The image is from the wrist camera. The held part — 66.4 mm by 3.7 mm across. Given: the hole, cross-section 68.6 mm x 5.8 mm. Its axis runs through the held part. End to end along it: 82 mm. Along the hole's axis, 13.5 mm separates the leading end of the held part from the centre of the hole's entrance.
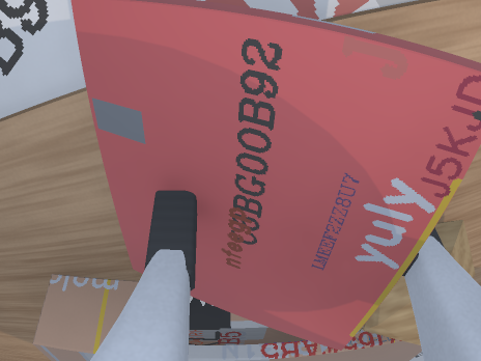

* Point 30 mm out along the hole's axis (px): (261, 292)
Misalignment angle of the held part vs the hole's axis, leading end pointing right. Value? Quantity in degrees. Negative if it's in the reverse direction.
0
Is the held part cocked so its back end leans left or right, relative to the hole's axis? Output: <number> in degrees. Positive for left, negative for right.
0
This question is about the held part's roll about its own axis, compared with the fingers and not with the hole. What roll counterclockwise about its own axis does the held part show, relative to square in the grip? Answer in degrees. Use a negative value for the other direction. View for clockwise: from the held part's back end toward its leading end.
-26
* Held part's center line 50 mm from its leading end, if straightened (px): (247, 187)
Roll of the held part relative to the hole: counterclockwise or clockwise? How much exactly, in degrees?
Clockwise, 26 degrees
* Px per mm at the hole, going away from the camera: 2.8
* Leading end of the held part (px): (233, 308)
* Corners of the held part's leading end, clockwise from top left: (139, 260), (344, 339), (341, 350), (133, 269)
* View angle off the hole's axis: 22 degrees
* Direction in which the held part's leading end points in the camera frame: [0.00, 0.80, 0.61]
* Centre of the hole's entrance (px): (250, 336)
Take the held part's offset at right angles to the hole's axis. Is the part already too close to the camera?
No
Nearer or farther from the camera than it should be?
farther
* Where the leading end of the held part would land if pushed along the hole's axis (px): (231, 325)
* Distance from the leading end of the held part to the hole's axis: 7.1 mm
